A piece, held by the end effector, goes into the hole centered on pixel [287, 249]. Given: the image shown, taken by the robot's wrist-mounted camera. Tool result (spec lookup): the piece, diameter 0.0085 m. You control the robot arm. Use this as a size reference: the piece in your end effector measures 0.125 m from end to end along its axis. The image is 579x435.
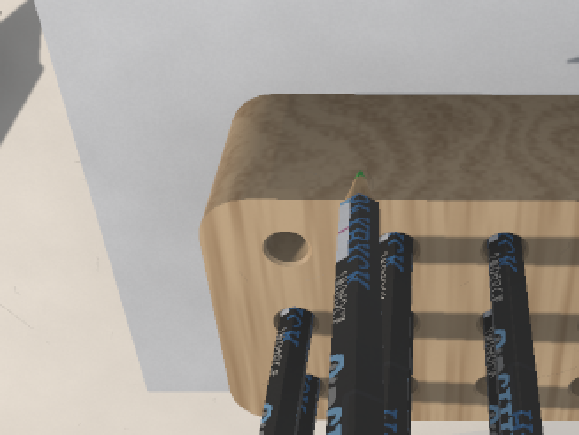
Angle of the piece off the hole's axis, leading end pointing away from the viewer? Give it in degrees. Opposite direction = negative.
14
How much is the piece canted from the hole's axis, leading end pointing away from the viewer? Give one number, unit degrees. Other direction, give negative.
14
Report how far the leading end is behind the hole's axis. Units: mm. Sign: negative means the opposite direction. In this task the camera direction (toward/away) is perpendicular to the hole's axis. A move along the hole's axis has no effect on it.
-26.8
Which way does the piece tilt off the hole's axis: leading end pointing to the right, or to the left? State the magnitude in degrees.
1 degree left
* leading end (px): [360, 172]
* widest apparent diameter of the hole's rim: 43 px
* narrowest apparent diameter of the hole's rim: 30 px
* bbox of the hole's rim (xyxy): [265, 233, 308, 264]
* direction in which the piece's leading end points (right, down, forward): [-0.07, -0.40, 0.91]
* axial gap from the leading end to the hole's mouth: 2.1 mm
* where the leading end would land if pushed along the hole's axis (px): [361, 166]
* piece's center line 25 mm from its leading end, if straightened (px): [351, 257]
